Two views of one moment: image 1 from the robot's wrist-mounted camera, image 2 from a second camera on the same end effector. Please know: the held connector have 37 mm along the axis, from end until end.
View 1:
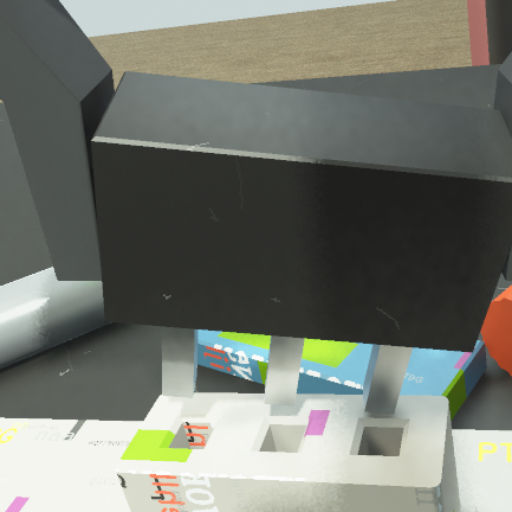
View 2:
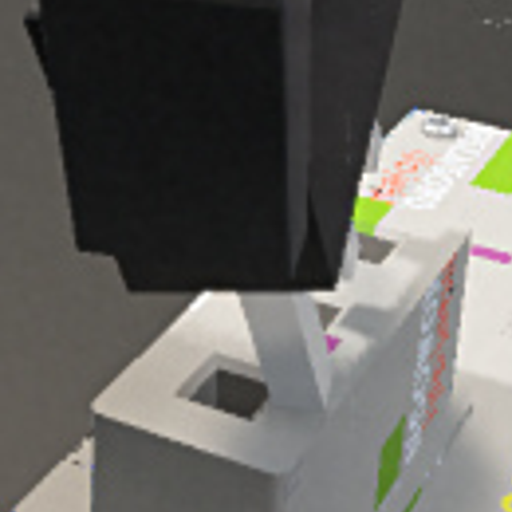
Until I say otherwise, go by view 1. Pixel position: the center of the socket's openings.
(282, 433)
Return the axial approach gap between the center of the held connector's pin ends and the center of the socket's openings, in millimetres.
4.4
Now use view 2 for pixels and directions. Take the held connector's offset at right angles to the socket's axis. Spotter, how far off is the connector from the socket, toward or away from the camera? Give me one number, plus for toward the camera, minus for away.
+0.8 mm
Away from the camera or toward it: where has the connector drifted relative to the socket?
Toward it
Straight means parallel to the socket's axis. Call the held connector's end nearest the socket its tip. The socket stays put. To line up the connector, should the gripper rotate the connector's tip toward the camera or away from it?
Rotate the tip 14.6° toward the camera.
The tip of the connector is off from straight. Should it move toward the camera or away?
toward
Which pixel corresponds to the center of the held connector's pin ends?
(333, 264)
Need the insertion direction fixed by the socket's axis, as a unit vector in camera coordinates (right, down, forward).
[-0.06, 0.91, 0.42]
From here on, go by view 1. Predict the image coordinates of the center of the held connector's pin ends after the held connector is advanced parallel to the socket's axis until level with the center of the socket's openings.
(286, 421)
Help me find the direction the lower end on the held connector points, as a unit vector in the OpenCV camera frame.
[-0.11, 0.79, 0.60]
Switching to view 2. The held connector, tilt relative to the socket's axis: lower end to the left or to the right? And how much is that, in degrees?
14.3° right
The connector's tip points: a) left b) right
b
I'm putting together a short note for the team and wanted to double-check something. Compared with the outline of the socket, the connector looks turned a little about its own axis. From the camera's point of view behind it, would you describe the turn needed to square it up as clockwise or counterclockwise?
Clockwise
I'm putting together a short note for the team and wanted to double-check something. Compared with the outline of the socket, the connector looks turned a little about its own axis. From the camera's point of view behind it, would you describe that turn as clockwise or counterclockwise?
Counterclockwise
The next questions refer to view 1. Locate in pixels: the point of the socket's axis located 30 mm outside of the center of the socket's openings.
(228, 207)
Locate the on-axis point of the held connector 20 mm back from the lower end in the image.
(296, 266)
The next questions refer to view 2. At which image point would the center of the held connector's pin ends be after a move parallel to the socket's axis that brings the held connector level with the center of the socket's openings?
(328, 314)
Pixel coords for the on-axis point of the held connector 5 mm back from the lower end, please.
(320, 216)
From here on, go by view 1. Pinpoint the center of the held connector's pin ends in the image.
(279, 393)
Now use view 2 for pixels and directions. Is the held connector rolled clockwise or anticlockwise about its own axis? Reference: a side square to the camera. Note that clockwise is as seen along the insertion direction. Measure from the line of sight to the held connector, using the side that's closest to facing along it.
clockwise
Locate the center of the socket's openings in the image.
(303, 306)
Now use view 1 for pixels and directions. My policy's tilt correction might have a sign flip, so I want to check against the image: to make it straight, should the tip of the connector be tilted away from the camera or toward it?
The tip should be tilted toward the camera.
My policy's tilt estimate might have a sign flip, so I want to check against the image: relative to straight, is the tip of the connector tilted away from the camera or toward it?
The tip is tilted away from the camera.
